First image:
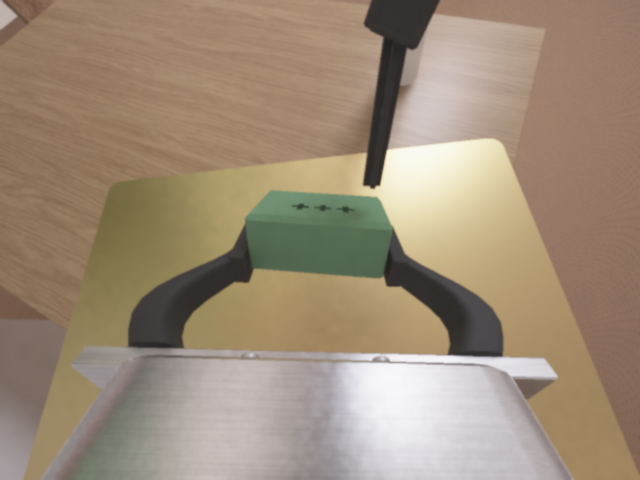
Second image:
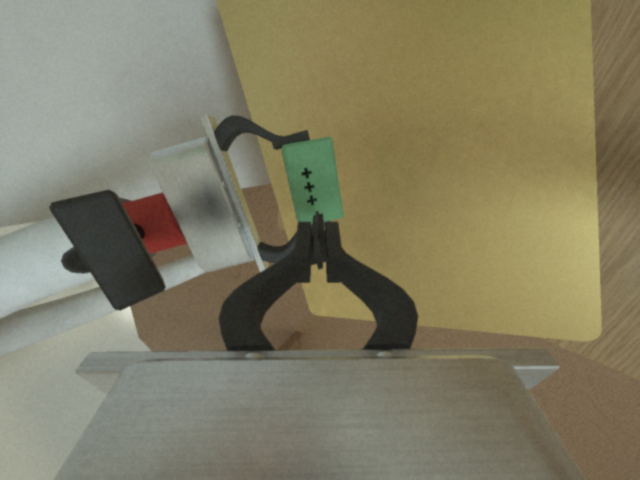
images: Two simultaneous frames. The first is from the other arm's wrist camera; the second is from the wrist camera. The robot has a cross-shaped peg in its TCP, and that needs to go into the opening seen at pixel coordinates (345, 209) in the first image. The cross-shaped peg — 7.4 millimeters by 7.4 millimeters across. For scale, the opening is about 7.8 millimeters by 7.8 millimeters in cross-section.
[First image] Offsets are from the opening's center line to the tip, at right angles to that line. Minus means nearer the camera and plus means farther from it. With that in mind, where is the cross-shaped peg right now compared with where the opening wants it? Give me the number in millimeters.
+2.1 mm
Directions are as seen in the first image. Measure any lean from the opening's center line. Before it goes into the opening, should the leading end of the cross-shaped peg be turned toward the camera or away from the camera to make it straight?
toward
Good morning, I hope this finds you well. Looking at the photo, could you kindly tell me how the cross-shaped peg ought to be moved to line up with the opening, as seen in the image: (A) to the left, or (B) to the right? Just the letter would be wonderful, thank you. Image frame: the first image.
A
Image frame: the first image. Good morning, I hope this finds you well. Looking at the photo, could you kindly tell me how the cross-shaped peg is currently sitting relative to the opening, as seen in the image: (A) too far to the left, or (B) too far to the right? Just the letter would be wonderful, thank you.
B
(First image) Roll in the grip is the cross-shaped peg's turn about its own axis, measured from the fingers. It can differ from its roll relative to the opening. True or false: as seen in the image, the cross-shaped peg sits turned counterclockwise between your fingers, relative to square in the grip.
True
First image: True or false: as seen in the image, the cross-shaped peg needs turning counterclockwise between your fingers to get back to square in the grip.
False
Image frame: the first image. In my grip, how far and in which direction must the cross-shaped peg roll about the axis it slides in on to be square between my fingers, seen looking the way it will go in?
14° clockwise
